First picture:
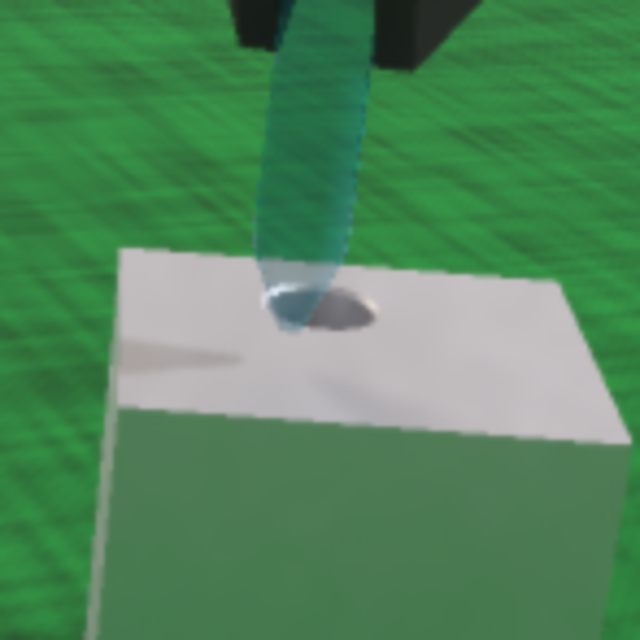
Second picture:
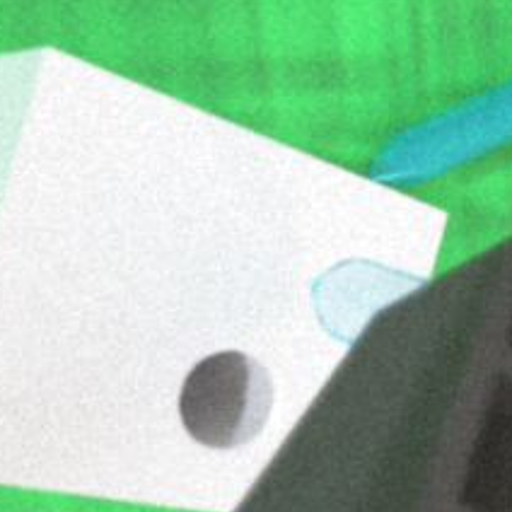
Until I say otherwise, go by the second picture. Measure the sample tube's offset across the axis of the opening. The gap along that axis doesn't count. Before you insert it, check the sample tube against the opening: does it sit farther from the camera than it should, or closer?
Farther
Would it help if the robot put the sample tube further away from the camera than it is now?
No
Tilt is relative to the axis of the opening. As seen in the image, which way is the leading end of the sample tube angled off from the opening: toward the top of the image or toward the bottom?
top
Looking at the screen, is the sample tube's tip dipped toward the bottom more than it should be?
No
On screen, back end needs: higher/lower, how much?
Higher, 5°
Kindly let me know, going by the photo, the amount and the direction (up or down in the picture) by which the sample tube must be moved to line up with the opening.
Down, 16.1 mm
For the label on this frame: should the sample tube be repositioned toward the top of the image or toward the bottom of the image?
Bottom
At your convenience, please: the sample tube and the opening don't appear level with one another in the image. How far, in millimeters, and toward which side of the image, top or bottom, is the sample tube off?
Toward the top, 16.1 mm
